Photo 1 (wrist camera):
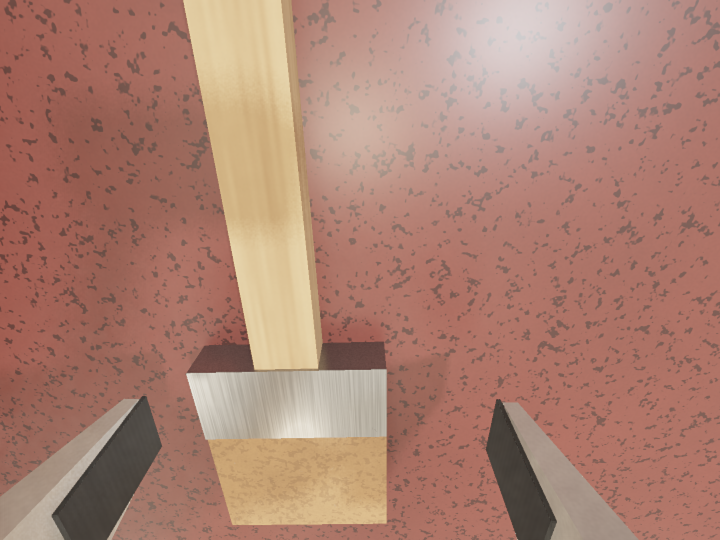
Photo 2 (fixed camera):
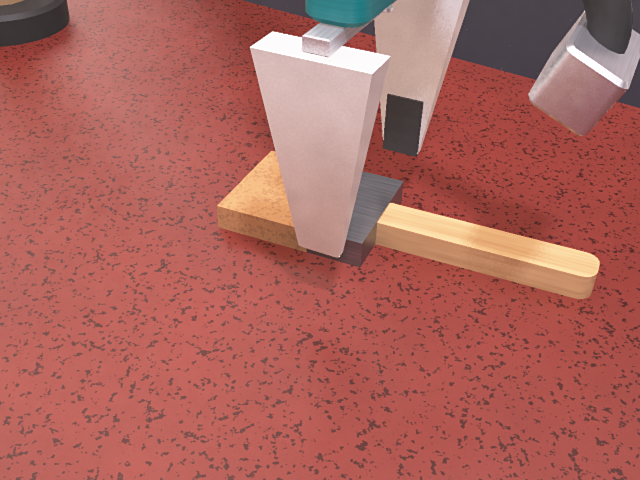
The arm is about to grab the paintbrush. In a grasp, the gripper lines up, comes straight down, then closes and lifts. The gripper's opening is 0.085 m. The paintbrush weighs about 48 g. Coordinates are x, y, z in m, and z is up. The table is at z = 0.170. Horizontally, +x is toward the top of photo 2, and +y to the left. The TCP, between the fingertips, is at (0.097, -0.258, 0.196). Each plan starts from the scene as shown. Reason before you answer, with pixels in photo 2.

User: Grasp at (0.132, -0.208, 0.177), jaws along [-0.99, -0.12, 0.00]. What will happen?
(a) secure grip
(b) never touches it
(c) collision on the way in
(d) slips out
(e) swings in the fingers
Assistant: Open fingertips: (250, 144) and (259, 238)
Their height above the table: 0.007 m
Way in: clear.
The fingers overlap it by 0.005 m from their tips.
They meet a corner or a slope.
That's too steep for friction to hold.
Answer: d

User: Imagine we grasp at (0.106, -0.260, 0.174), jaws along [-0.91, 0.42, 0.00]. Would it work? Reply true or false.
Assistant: Open fingertips: (327, 275) and (396, 181)
Their height above the table: 0.004 m
Way in: clear.
The fingers overlap it by 0.009 m from their tips.
Width at the pads: 0.056 m
Once gripped, the pads press on it head-on.
Weight: about 48 g
Center of mass: (369, 219), 0.001 m horizontally from the middle of where it's gripped
The pads can hold that.
Answer: true

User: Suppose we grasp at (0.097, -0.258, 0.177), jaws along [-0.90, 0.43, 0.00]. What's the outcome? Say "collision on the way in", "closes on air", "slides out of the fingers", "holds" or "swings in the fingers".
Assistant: Open fingertips: (322, 284) and (395, 186)
Their height above the table: 0.007 m
Way in: clear.
The fingers overlap it by 0.006 m from their tips.
Width at the pads: 0.055 m
Once gripped, the pads press on it head-on.
Weight: about 48 g
Center of mass: (369, 219), 0.002 m horizontally from the middle of where it's gripped
The pads can hold that.
Answer: holds

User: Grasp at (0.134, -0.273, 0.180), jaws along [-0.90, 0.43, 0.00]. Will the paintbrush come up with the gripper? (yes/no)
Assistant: Open fingertips: (354, 226) and (417, 144)
Their height above the table: 0.010 m
Way in: a finger hits the paintbrush at (371, 229).
Answer: no

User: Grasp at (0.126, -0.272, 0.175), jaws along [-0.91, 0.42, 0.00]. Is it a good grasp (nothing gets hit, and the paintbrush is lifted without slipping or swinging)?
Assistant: Open fingertips: (352, 246) and (415, 159)
Their height above the table: 0.005 m
Way in: a finger hits the paintbrush at (367, 236).
Answer: No

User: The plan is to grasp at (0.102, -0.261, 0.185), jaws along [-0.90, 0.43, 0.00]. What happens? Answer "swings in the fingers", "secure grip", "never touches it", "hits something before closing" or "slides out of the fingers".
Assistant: Open fingertips: (330, 260) and (402, 166)
Their height above the table: 0.015 m
Way in: clear.
Between the pads: nothing. They close 0.002 m short of it.
Answer: never touches it
